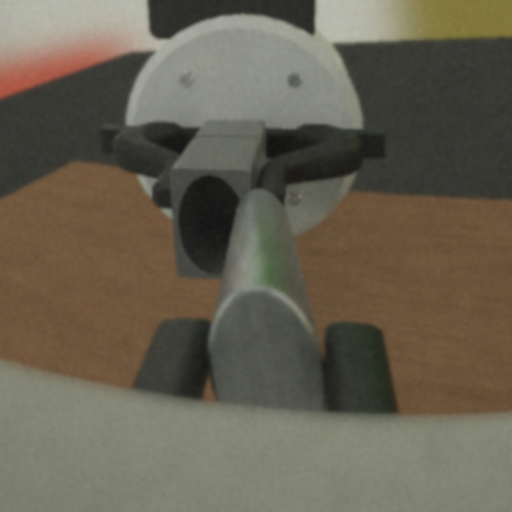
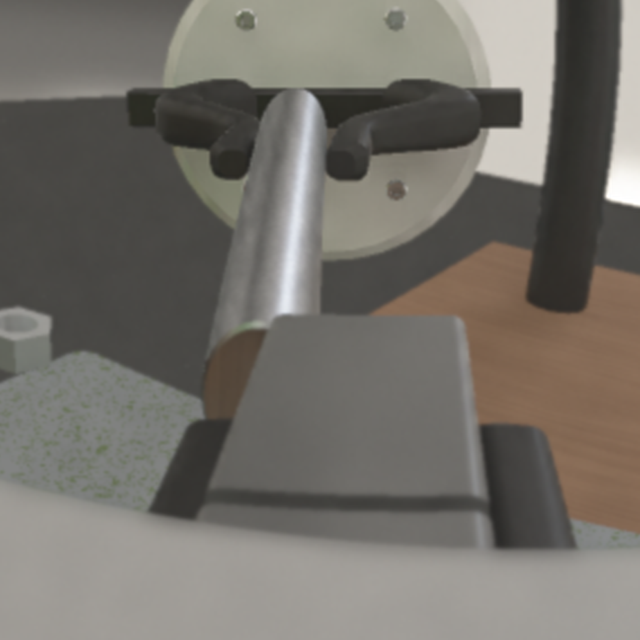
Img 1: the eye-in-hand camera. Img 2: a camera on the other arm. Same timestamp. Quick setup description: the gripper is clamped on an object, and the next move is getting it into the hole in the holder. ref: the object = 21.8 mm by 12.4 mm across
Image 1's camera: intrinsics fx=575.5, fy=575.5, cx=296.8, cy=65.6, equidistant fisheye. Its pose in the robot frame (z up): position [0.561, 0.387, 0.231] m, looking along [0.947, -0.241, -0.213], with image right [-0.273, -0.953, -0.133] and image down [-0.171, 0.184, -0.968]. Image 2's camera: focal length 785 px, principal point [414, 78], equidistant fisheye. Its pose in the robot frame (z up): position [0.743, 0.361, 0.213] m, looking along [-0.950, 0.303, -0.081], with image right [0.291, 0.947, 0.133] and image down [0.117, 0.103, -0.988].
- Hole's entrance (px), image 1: [211, 226]
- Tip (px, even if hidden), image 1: [264, 237]
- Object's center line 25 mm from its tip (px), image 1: [264, 272]
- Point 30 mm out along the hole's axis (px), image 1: [185, 295]
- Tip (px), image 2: [257, 402]
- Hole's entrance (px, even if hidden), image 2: [370, 437]
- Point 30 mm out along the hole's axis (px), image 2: [381, 309]
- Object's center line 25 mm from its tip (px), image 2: [274, 271]
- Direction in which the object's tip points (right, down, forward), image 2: [0.08, 0.35, -0.93]
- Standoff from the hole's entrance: 5.4 mm
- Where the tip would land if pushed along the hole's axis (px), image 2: [248, 430]
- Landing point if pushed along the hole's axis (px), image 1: [265, 227]
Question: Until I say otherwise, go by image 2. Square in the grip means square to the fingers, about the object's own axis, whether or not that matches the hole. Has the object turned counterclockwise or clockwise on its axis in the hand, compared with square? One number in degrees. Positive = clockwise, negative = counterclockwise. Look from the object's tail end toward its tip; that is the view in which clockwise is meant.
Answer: -9.0
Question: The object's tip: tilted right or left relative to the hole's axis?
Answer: Right
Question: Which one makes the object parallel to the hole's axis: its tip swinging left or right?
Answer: Left
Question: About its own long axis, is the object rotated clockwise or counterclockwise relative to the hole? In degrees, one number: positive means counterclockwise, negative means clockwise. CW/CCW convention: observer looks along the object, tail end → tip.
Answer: 8.5
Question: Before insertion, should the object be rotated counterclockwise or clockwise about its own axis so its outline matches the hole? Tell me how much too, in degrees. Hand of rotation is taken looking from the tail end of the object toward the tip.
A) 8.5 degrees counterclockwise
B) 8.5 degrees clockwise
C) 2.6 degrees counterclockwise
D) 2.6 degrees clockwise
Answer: B
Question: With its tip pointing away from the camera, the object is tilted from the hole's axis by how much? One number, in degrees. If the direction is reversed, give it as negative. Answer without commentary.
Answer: 10.4
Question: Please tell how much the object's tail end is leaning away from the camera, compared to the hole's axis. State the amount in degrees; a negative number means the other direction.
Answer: -10.4
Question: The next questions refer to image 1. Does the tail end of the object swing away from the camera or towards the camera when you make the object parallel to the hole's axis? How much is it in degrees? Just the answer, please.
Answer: 12.5 degrees away
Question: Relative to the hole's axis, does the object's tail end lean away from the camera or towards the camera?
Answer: Towards
